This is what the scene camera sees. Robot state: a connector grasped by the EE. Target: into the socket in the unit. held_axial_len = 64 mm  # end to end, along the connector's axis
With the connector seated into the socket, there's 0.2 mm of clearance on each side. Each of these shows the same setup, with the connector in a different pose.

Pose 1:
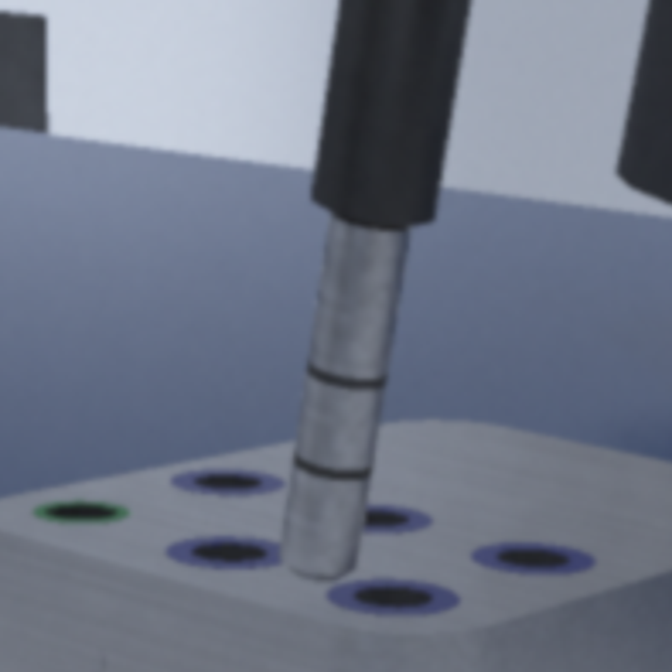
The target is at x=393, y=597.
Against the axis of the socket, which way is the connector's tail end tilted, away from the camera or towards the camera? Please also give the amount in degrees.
Towards, 7°

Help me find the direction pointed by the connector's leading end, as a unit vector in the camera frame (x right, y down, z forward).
[-0.18, 0.89, 0.42]

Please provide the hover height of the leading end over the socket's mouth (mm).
3.0 mm

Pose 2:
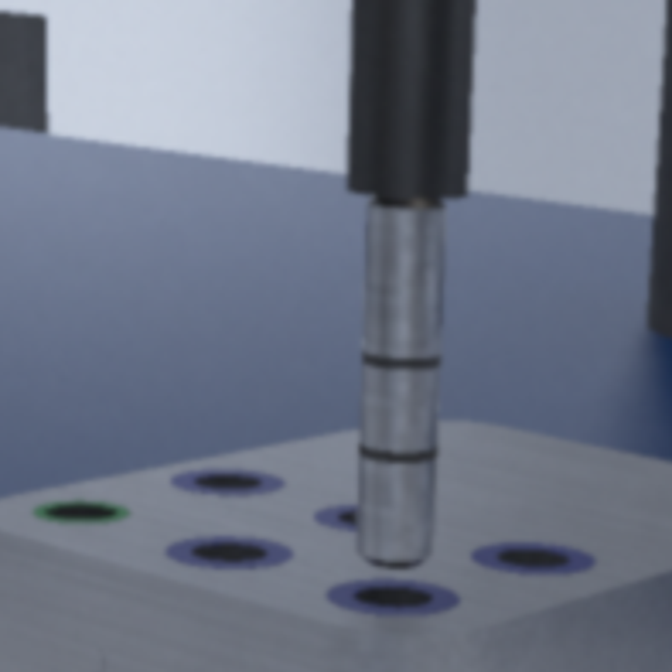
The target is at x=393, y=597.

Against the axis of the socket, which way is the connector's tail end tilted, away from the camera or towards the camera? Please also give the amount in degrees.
0°

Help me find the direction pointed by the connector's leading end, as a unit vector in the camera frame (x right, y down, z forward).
[-0.05, 0.95, 0.32]

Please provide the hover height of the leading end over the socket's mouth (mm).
3.0 mm

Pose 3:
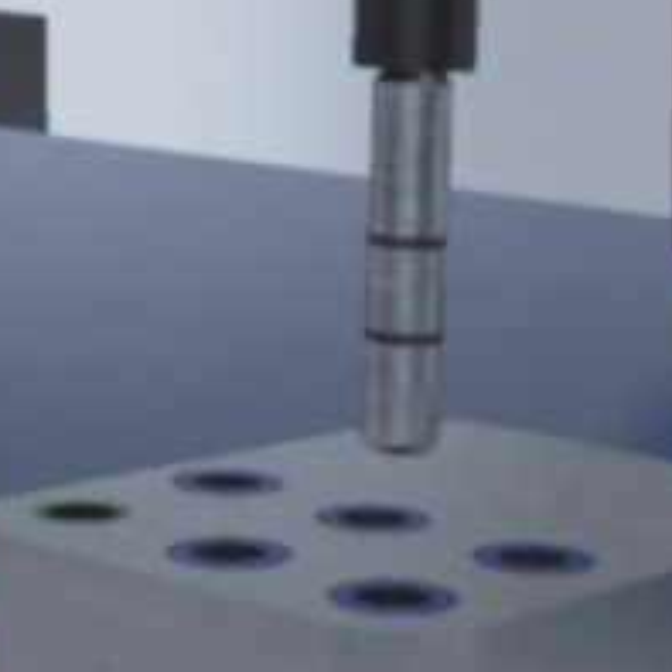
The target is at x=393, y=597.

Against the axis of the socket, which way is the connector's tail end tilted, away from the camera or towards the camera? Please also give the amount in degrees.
0°

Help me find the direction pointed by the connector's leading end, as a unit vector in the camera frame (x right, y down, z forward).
[-0.06, 0.95, 0.31]

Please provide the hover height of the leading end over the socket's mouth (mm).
12.4 mm

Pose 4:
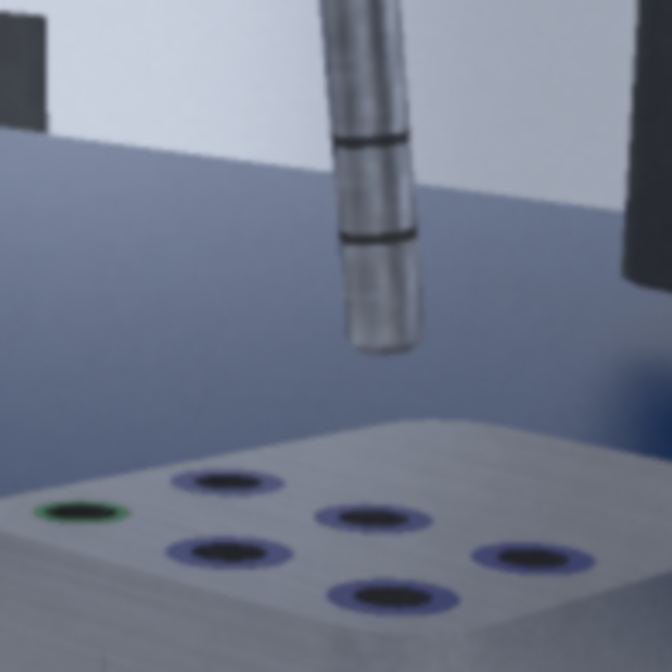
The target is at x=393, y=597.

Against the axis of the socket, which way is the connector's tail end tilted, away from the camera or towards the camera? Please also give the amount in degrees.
Towards, 2°

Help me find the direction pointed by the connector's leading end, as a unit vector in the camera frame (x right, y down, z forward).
[0.05, 0.93, 0.36]

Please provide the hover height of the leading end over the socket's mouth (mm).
20.0 mm

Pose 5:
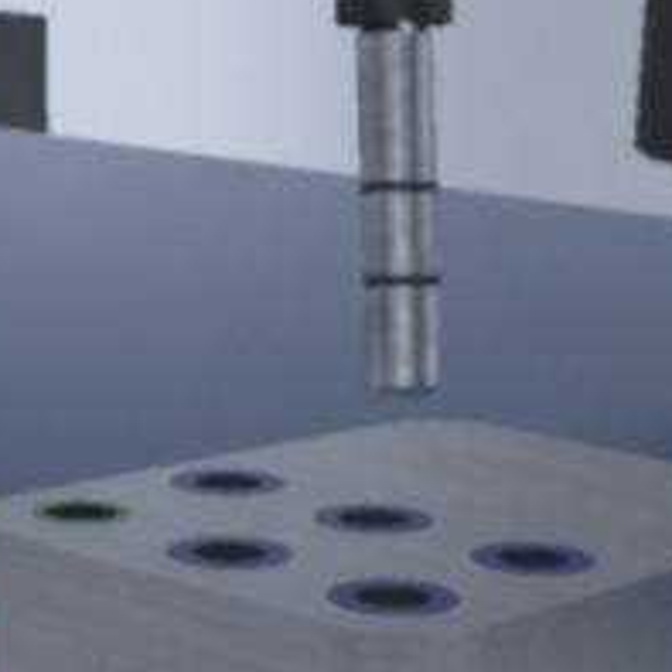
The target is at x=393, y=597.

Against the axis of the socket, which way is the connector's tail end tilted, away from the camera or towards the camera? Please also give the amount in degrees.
Away, 8°

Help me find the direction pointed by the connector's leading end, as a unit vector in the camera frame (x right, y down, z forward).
[0.02, 0.98, 0.19]

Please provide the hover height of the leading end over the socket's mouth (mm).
15.5 mm

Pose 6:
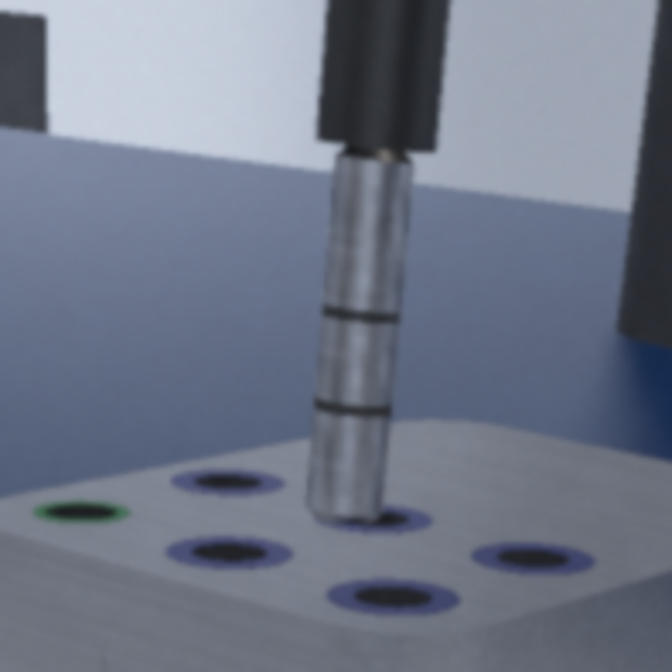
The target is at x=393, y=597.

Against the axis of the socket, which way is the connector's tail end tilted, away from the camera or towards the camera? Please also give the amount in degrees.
Away, 3°

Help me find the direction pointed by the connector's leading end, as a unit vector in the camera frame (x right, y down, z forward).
[-0.11, 0.96, 0.27]

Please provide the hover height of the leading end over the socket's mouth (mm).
6.3 mm

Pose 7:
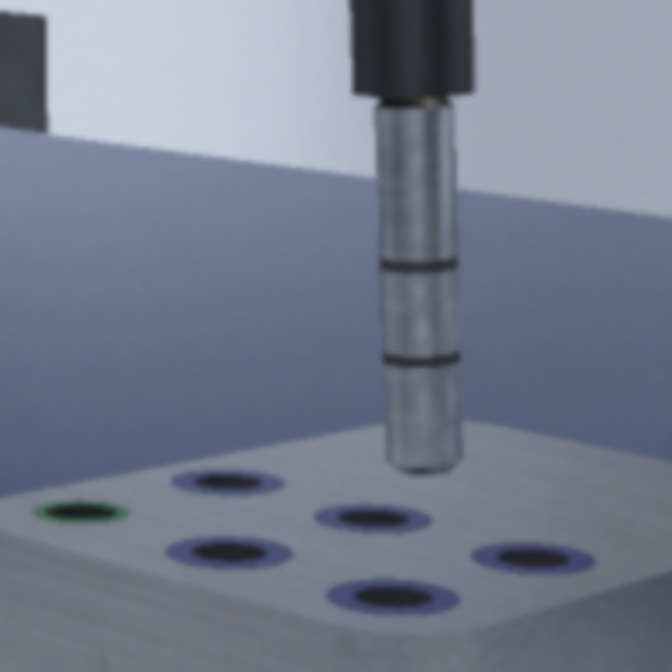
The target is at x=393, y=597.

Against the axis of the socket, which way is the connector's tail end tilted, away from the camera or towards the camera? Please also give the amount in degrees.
Towards, 1°

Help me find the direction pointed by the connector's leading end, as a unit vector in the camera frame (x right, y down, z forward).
[0.01, 0.94, 0.34]

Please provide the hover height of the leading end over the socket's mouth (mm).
10.6 mm

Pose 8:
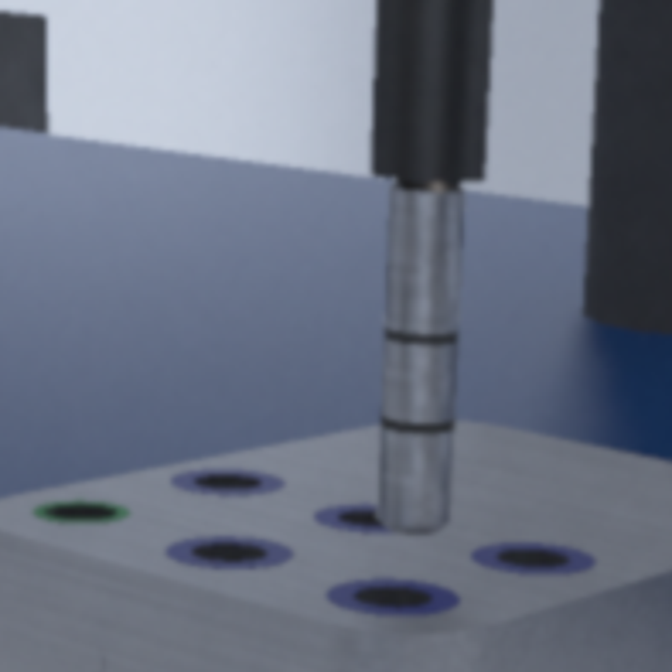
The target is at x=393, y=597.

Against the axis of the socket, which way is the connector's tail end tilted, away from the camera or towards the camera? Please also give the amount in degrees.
0°

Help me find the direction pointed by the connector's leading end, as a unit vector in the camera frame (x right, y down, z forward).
[-0.06, 0.95, 0.31]

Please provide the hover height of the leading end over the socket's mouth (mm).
3.1 mm
